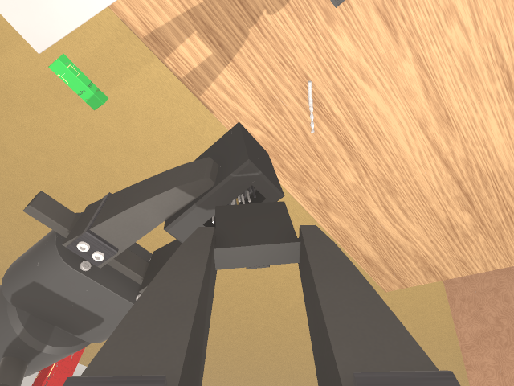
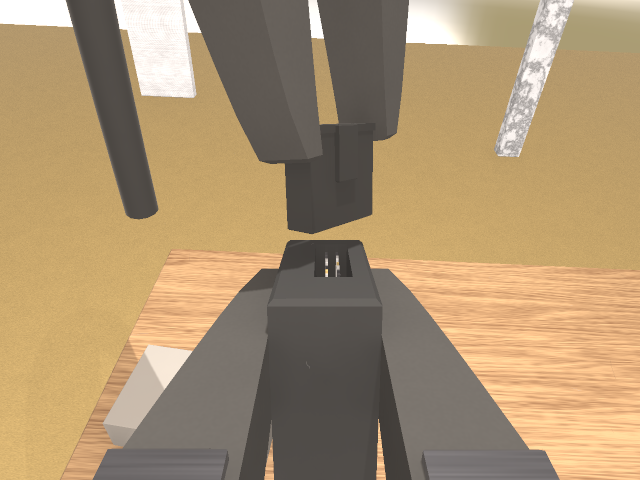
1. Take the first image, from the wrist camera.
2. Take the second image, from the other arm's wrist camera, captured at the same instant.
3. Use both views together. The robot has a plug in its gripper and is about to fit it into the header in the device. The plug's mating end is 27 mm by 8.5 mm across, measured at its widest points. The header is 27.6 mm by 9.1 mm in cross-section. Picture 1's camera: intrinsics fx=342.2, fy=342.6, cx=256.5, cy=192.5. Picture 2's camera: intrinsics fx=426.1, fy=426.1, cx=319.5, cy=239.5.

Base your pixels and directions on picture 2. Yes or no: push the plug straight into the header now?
No. Roll the plug 39° counterclockwise, as seen from its back end. Move the plug 7.6 mm to the near side. Then push it straight in.

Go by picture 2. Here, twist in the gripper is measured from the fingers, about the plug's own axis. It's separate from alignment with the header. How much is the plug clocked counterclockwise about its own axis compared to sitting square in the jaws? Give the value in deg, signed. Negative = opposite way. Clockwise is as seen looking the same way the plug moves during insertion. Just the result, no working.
0
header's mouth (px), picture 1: [234, 211]
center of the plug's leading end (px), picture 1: [250, 212]
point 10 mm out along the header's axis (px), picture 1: [236, 225]
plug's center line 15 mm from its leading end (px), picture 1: [254, 235]
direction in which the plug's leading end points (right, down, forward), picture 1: [-0.11, -0.50, 0.86]
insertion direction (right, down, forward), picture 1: [-0.13, -0.51, 0.85]
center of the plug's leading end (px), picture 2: [332, 222]
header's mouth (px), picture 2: [332, 258]
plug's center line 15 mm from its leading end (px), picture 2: [331, 167]
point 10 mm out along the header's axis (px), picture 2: [332, 222]
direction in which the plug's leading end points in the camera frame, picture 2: [0.02, 0.96, 0.27]
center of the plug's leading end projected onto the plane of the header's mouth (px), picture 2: [332, 250]
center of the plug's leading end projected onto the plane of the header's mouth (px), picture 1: [248, 201]
